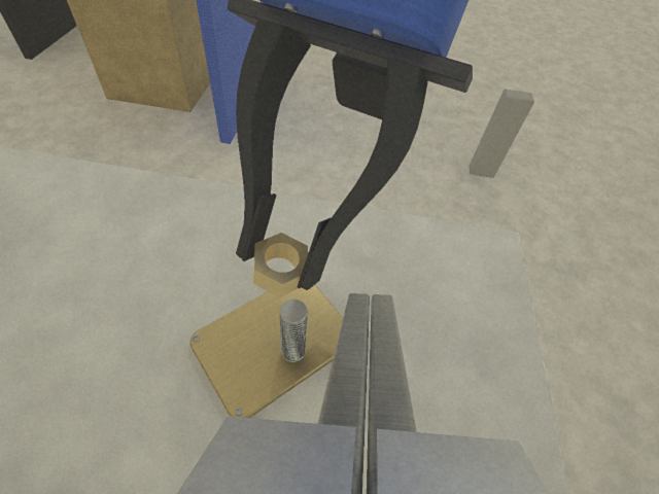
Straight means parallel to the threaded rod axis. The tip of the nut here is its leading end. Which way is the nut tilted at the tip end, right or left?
Left
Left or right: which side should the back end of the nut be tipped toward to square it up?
Left
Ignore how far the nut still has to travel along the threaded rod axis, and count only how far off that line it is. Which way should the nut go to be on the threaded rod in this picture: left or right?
right
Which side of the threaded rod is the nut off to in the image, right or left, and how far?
Left, 7 mm
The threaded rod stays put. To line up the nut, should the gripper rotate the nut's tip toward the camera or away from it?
Rotate the tip 4° toward the camera.
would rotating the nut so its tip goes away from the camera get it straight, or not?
no
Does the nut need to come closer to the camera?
Yes.
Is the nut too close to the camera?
No.
